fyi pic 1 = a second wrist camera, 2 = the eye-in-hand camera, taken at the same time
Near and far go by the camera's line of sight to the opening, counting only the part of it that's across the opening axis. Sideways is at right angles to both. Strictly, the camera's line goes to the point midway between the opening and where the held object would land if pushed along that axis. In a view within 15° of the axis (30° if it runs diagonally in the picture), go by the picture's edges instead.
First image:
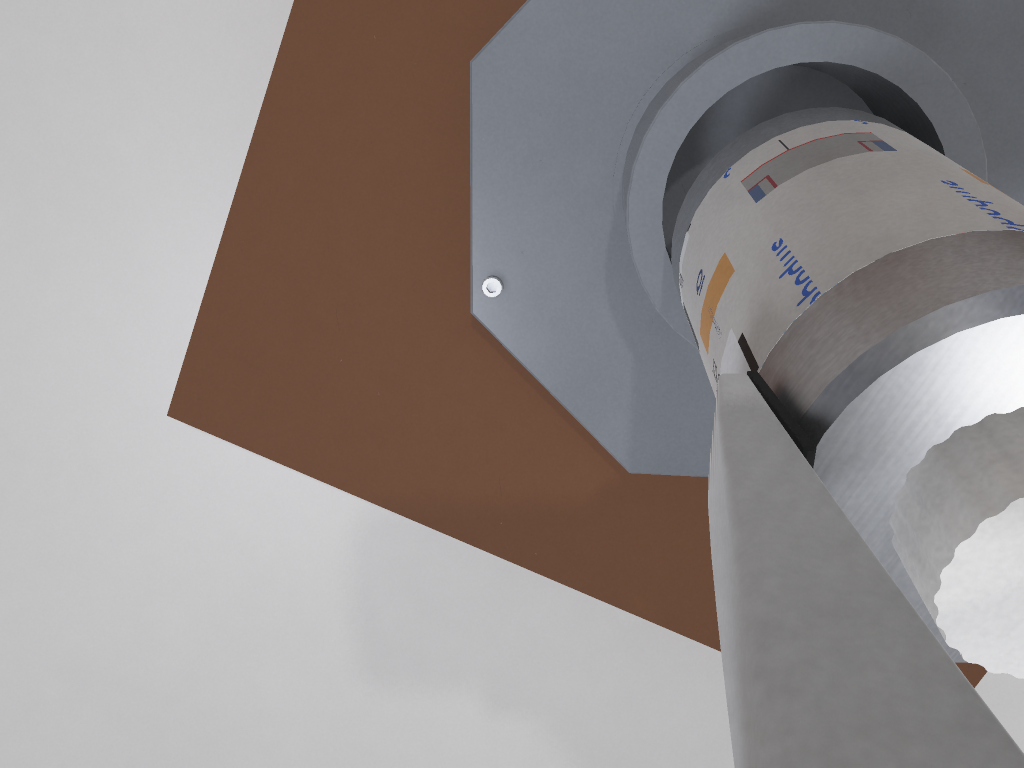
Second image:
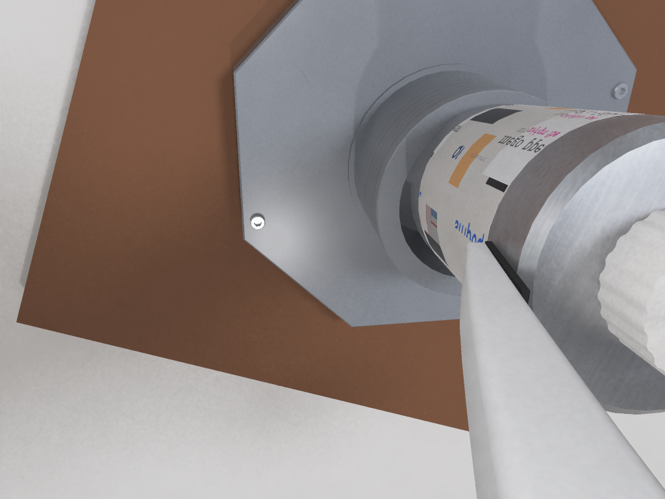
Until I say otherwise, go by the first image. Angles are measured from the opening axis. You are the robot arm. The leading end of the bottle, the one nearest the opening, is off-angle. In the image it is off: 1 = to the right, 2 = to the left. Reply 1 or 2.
2

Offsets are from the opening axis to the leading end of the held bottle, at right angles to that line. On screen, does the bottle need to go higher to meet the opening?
Yes

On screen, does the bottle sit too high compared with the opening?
No

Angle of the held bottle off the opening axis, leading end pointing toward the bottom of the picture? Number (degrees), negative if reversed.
-9.8

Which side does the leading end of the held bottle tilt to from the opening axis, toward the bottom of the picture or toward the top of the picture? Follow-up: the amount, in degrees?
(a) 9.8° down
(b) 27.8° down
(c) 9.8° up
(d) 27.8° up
c

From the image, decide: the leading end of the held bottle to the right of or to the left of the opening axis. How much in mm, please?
0 mm

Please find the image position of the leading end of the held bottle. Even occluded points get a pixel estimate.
(803, 241)

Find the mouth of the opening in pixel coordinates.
(803, 210)

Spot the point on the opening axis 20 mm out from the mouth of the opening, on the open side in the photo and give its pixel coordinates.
(828, 226)

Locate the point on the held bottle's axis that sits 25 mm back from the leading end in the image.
(844, 294)

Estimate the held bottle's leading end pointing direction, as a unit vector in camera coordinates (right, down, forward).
[0.02, -0.49, 0.87]

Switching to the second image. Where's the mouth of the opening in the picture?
(483, 201)

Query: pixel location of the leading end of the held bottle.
(492, 190)

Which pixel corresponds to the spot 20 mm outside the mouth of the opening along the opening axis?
(511, 227)

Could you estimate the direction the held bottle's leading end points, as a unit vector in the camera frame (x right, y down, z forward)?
[-0.08, -0.27, 0.96]

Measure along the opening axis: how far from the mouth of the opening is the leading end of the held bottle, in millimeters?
4 mm

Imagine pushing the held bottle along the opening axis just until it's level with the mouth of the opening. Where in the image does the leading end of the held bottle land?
(486, 185)

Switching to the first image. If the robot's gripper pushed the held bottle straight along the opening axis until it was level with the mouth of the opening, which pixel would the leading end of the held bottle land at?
(798, 237)
